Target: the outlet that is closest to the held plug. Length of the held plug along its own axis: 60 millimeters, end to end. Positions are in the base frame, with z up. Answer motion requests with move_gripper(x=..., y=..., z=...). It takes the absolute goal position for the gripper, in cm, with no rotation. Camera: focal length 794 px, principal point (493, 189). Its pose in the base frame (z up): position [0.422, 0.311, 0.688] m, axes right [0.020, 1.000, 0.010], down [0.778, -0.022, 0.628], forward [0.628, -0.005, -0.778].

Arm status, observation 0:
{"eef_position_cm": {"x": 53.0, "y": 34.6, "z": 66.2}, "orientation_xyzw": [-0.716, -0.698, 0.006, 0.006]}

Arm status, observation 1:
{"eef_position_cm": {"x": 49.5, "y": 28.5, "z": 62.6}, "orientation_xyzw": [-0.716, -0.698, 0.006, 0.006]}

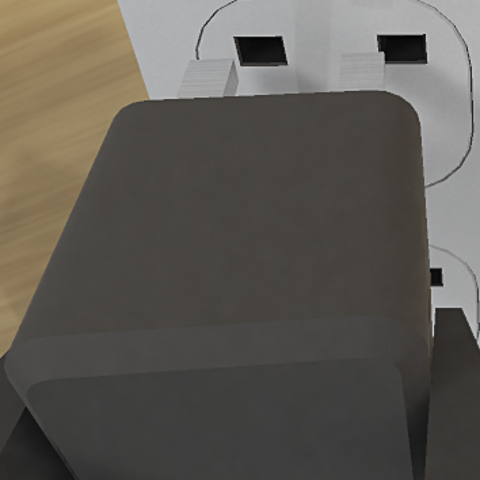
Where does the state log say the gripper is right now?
{"x": 49.5, "y": 28.5, "z": 62.6}
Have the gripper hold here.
move_gripper(x=49.5, y=28.5, z=62.6)
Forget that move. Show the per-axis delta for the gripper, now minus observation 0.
{"x": -3.5, "y": -6.1, "z": -3.6}
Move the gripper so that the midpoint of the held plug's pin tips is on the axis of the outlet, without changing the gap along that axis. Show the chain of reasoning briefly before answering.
Now at {"x": 49.5, "y": 28.5, "z": 62.6}
Move by {"x": 0.1, "y": 0.6, "z": 0.0}
x: 49.5 + 0.1 = 49.6
y: 28.5 + 0.6 = 29.1
z: 62.6 + 0.0 = 62.6
Answer: move_gripper(x=49.6, y=29.1, z=62.6)
